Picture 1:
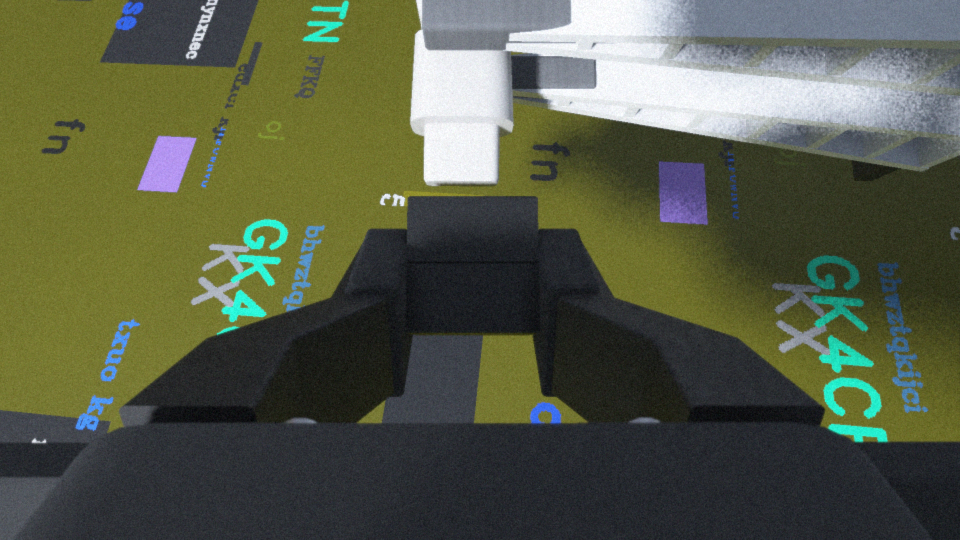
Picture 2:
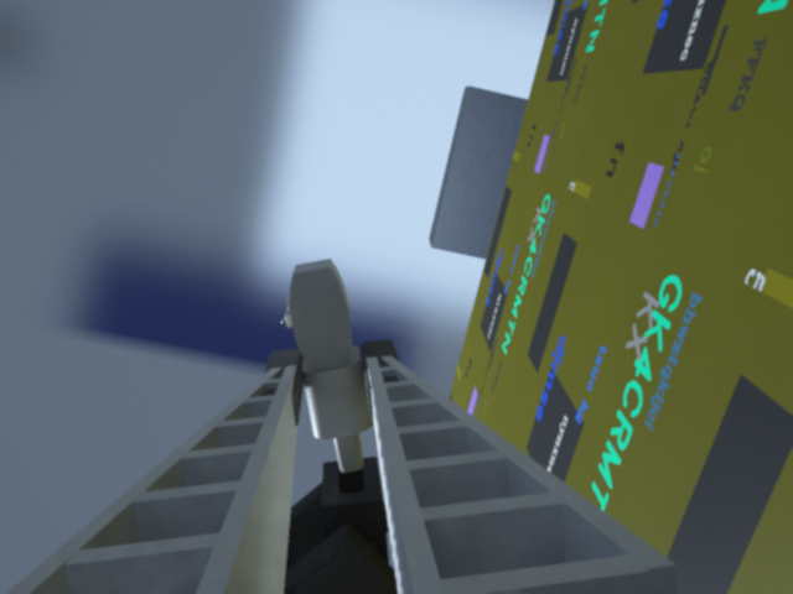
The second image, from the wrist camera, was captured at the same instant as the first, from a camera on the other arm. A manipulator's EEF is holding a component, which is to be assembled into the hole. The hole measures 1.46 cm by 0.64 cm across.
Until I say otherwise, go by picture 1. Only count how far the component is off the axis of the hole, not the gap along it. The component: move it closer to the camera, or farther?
Closer
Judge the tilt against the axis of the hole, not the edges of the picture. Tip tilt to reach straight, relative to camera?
5° toward the camera.
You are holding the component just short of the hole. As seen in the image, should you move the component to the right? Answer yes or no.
Yes
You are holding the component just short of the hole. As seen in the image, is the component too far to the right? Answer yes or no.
No
